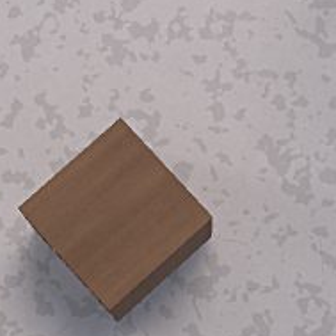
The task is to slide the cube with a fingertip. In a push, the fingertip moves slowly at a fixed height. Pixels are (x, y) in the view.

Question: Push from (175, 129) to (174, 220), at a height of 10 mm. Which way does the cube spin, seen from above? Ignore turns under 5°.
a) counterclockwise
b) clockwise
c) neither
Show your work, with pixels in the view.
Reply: In the view, it goes mostly down.
The center of mass is at (118, 223). Projected to the push's height, it's at (120, 227).
The push's line passes right of the center of mass.
Pushing down, right of the center of mass, turns it clockwise.
Answer: b
